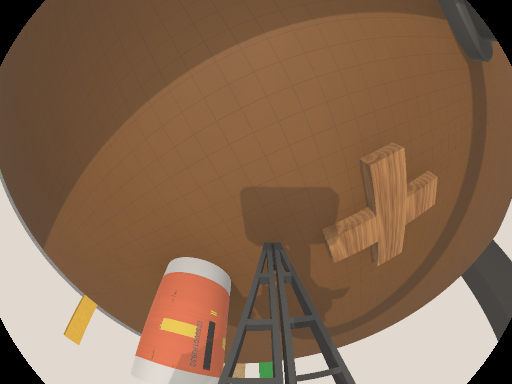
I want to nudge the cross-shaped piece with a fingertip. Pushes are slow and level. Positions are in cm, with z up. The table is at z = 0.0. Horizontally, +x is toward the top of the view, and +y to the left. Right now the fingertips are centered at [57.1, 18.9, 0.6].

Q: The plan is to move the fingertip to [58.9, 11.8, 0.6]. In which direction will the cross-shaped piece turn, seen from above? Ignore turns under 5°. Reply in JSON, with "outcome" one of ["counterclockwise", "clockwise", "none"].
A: {"outcome": "none"}

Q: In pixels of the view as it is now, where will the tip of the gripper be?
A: [376, 218]

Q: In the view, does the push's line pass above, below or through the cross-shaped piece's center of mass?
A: Through it
